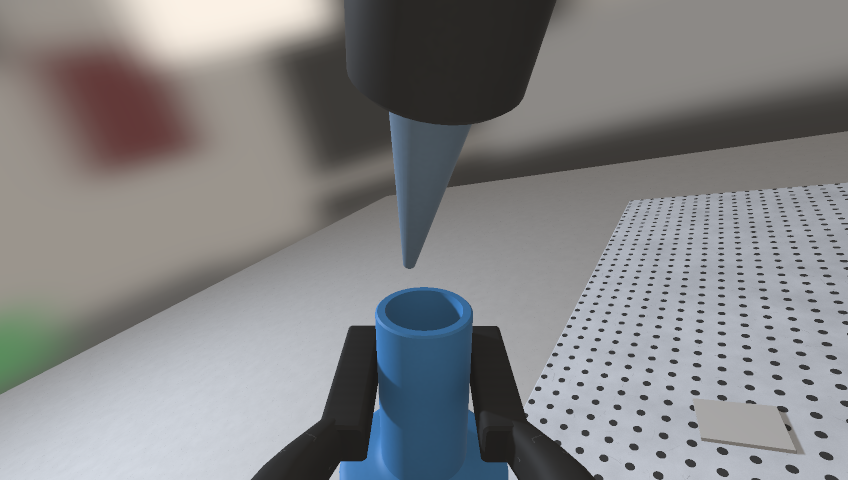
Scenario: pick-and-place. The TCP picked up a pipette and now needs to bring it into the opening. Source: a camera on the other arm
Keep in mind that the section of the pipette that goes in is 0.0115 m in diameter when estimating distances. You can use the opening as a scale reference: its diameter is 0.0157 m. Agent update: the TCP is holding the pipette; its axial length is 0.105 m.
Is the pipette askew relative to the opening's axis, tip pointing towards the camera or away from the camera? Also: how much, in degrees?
30° away
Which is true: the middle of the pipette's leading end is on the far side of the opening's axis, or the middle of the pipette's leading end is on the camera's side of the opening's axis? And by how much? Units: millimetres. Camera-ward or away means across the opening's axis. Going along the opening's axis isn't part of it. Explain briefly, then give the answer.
Tip at (409, 263), opening at (424, 308)
Gap along the axis ≈ 11.1 mm
Pushed straight in, it lands at (409, 316)
Its miss has a component of 7.9 px towards the camera
Scale that way ≈ 2.66 px/mm
Offset = 7.9 / 2.66 = 3.0 mm
So: 3.0 mm to the camera's side
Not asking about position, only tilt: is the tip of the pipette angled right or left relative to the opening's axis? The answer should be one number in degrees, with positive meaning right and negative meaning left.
-6
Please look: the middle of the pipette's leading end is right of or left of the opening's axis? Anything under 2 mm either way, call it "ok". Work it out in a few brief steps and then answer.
Tip at (409, 263), opening at (424, 308)
Gap along the axis ≈ 11.1 mm
Pushed straight in, it lands at (409, 316)
Its miss has a component of 14.2 px left
Scale that way ≈ 5.07 px/mm
Offset = 14.2 / 5.07 = 2.8 mm
So: left
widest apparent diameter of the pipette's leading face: 12 px
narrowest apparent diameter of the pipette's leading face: 10 px
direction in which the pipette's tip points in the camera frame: [-0.11, 0.66, 0.74]
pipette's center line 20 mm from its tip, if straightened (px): (407, 153)
